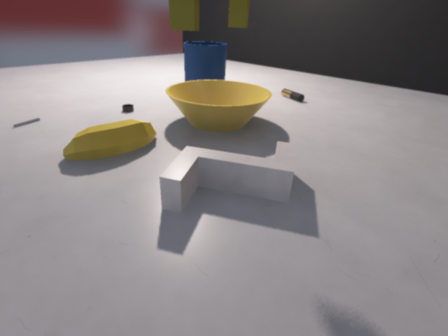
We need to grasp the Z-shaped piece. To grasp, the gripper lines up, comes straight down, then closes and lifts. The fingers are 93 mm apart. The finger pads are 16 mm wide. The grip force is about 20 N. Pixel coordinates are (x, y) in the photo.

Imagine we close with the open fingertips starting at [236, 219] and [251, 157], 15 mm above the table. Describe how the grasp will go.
It's held firmly, and lifts cleanly.
